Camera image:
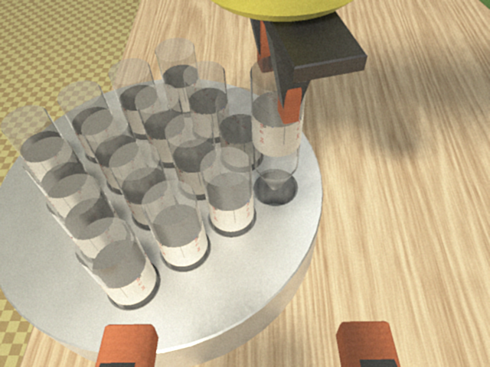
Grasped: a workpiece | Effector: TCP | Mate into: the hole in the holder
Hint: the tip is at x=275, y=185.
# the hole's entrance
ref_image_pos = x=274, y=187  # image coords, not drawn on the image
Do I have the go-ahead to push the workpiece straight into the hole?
Yes. It's lined up and straight, so guide it straight in.
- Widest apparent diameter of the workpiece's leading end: 10 px
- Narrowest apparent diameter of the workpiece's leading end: 8 px
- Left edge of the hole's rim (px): x=253, y=186
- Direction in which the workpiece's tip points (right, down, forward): [0.04, 0.59, 0.81]
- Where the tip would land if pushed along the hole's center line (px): x=275, y=186
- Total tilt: 0°
